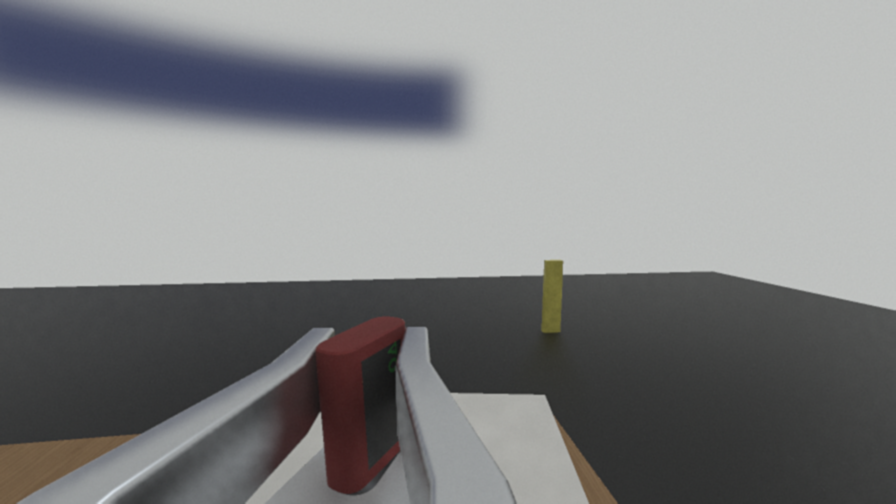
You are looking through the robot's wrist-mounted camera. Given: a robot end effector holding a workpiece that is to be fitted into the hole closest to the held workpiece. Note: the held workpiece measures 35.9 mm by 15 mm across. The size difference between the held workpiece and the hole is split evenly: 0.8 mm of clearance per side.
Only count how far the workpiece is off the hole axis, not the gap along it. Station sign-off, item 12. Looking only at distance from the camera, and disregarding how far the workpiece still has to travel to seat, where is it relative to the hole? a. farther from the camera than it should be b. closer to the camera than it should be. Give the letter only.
b
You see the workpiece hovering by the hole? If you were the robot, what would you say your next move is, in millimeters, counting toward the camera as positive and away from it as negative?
-2 mm
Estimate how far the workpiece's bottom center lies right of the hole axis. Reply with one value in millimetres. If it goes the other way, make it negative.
0
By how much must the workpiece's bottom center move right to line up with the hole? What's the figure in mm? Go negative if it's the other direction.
0
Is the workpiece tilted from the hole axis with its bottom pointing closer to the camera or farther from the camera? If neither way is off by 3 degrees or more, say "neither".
neither
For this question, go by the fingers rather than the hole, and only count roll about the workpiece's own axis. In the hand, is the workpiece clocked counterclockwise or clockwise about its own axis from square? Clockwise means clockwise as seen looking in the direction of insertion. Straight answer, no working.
Clockwise
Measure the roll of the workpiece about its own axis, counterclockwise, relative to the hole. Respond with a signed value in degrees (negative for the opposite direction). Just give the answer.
-9
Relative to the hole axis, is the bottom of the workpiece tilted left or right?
Right
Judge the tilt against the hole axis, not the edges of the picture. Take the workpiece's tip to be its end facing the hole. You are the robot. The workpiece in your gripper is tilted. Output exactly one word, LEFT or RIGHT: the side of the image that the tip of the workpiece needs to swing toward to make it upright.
LEFT
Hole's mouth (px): (373, 456)
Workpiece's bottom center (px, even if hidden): (372, 457)
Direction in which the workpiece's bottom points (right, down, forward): [0.03, 0.99, 0.14]
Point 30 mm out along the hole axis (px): (371, 378)
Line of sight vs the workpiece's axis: 54 degrees
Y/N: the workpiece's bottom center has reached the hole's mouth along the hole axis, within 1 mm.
Yes
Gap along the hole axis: 1 mm
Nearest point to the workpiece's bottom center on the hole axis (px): (373, 454)
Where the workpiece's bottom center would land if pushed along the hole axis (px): (372, 459)
